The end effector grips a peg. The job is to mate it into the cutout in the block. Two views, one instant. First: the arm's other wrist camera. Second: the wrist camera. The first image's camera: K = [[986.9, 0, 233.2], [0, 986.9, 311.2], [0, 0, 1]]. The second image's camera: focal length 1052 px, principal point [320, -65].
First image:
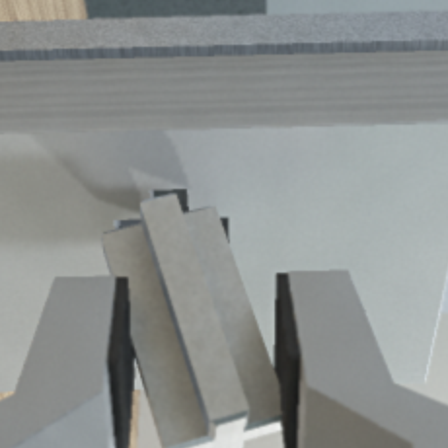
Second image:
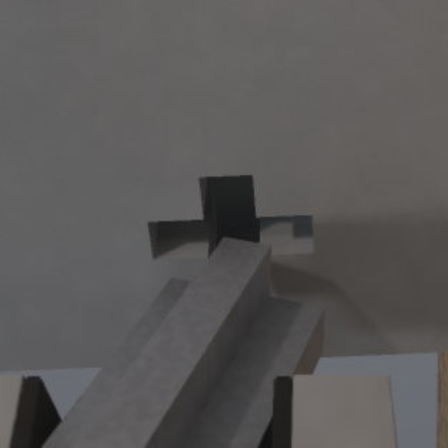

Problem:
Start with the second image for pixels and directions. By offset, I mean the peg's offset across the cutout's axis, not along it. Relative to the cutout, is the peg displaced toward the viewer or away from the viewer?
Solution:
Away from the viewer
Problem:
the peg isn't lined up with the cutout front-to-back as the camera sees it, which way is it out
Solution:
back, away from the camera
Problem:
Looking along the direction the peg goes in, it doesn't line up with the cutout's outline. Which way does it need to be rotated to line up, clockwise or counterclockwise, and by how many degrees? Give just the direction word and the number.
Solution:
counterclockwise 2
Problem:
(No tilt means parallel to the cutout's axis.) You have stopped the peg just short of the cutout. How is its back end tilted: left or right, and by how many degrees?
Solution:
Left, 18°
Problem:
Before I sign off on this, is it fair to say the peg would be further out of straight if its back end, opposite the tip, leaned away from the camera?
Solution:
No
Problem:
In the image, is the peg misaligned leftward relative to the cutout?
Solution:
No
